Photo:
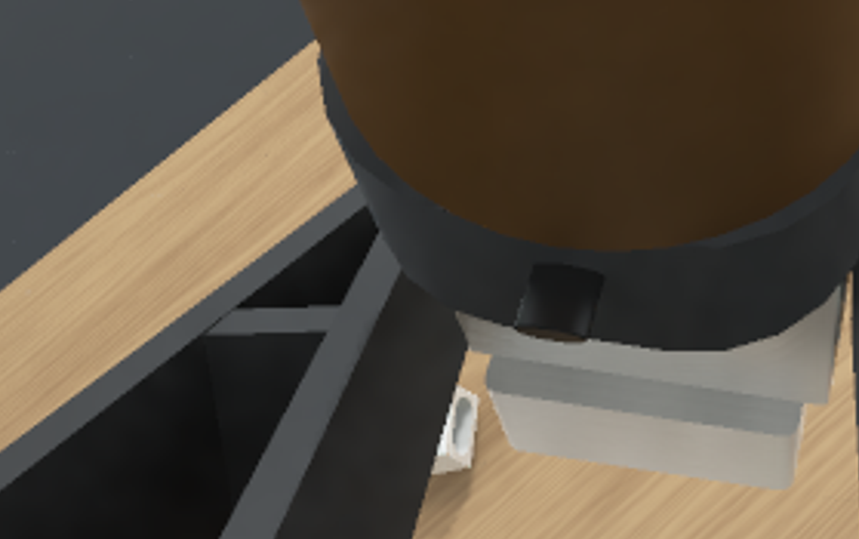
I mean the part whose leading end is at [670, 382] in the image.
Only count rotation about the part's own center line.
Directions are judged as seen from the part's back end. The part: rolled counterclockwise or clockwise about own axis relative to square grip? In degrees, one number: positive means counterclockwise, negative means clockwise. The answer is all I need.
-10

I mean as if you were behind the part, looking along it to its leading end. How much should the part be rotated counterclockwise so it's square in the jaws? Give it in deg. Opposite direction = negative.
+10

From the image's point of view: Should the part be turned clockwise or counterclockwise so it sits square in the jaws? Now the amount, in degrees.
Counterclockwise, 10 degrees

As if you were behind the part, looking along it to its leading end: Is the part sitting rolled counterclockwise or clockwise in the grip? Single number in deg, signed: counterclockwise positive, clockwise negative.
-10
